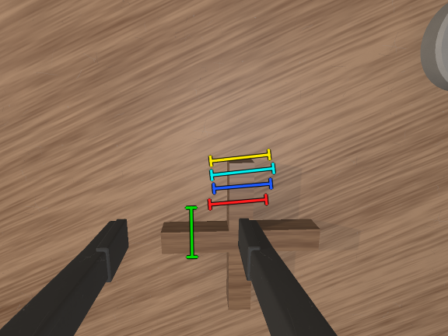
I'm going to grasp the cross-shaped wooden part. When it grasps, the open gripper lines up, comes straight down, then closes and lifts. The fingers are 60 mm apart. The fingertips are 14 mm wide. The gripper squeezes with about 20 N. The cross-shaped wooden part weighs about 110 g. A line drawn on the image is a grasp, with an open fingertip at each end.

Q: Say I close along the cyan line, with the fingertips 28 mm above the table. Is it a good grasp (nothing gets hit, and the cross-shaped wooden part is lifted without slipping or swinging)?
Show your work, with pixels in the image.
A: Open fingertips: (211, 175) and (273, 168)
Way in: clear.
Between the pads: nothing. They close 3 mm short of it.
Answer: No.
